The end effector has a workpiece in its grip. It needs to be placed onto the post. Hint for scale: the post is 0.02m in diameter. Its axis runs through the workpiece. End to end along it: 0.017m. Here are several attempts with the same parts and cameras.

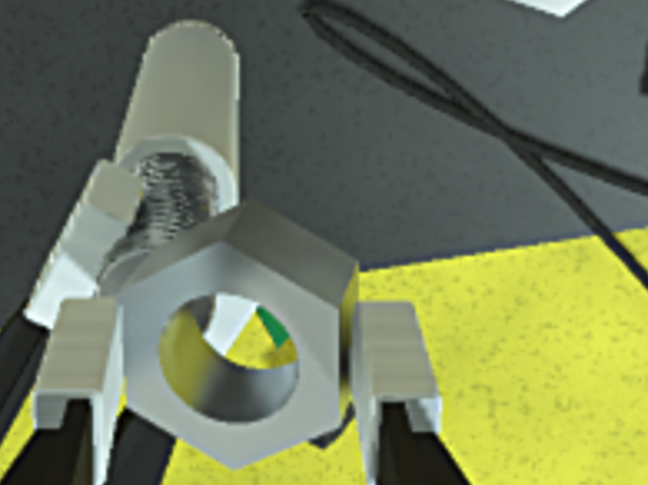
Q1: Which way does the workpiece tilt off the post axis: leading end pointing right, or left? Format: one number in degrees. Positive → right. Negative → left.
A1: +14

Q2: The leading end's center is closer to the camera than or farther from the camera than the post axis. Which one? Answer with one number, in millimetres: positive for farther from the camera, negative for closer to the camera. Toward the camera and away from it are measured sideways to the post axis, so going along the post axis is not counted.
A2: -3

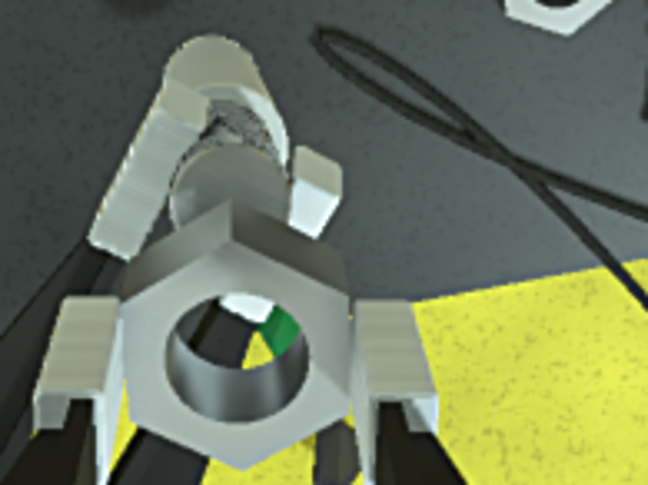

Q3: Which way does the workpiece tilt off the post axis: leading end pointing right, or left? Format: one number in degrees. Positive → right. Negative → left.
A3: +3

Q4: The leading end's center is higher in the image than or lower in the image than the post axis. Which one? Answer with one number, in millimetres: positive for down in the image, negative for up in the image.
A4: +15

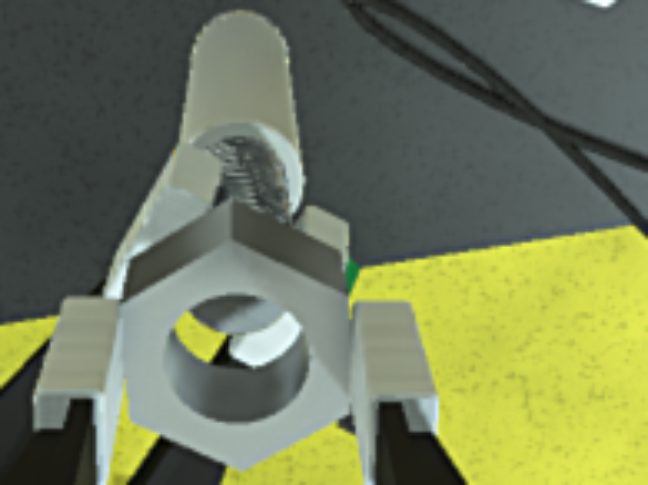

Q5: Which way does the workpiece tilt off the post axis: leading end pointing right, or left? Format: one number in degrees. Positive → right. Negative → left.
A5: 0

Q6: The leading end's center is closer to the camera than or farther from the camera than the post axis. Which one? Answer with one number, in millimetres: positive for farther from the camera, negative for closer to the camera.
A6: 0

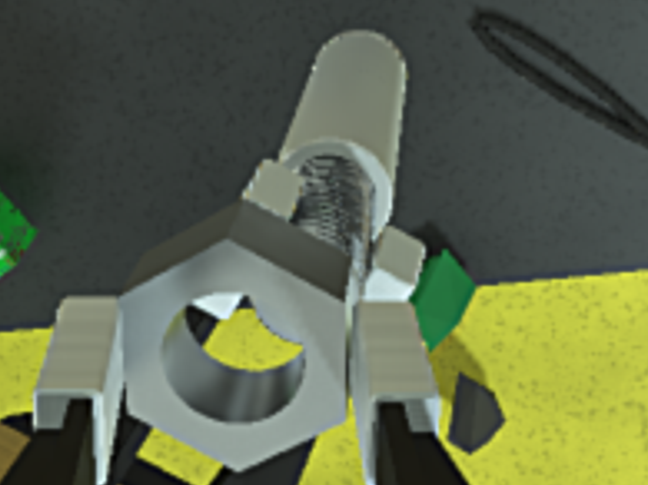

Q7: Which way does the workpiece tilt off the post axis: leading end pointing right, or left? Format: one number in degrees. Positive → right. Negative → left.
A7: 0

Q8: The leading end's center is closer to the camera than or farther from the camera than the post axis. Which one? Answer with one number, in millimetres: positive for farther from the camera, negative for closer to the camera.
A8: -4

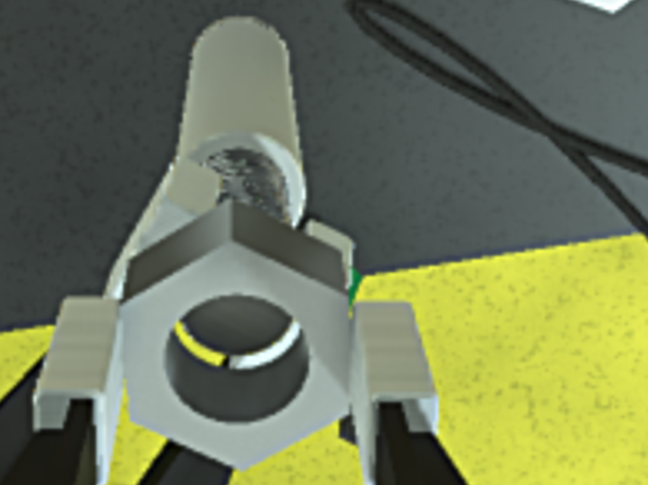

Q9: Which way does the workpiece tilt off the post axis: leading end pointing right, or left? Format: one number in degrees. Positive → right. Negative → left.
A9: 0

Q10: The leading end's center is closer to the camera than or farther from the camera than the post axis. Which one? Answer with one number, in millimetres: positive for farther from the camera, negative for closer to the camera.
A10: 0
